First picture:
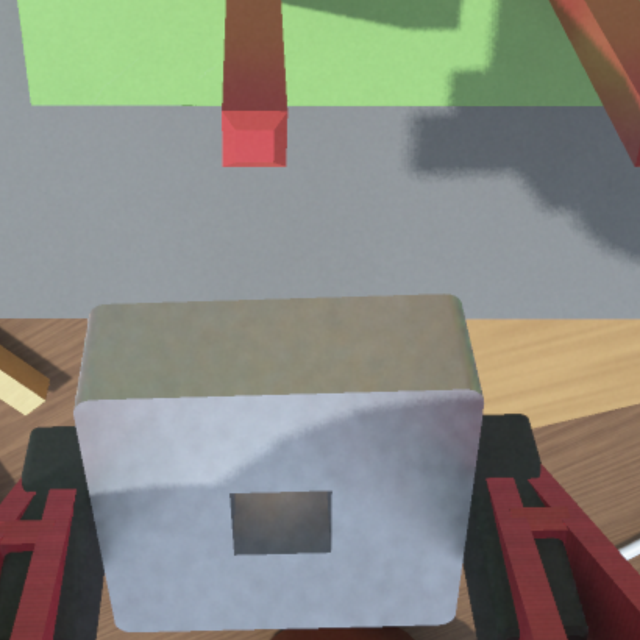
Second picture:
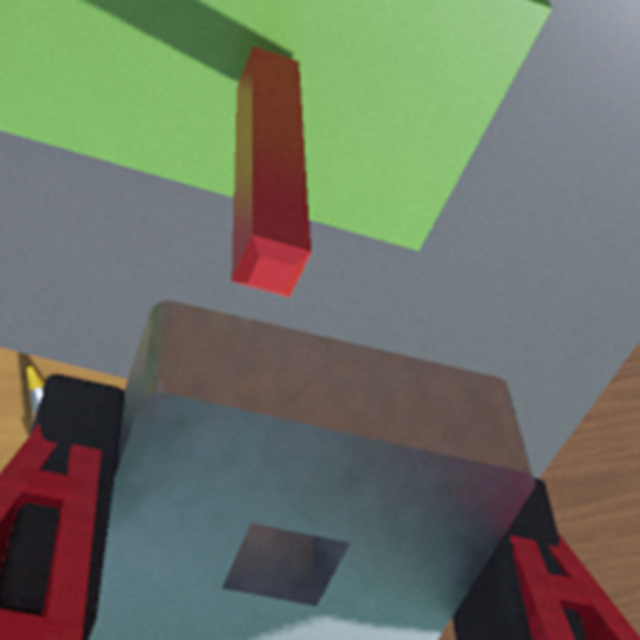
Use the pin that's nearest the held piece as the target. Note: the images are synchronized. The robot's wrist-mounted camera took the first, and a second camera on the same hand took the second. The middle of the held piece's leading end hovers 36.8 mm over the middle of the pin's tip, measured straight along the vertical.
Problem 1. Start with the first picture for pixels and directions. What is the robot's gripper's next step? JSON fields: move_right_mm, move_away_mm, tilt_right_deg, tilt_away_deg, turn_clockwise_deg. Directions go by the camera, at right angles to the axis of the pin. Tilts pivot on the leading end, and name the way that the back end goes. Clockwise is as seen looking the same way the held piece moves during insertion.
{"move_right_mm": -1.8, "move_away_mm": -7.2, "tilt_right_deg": 0, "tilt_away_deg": -2, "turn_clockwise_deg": 2}
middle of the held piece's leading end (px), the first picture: (278, 424)
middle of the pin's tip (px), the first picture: (254, 146)
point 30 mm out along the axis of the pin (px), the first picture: (256, 317)
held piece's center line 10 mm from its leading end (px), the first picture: (281, 512)
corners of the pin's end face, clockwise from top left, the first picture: (235, 130), (274, 130), (273, 162), (235, 162)
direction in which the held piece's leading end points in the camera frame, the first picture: [0.00, -0.62, 0.78]
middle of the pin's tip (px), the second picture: (271, 275)
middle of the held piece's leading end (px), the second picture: (281, 466)
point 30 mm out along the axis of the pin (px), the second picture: (274, 465)
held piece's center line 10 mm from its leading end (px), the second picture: (284, 554)
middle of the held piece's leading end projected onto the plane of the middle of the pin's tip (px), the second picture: (275, 224)
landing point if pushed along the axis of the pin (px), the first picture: (271, 197)
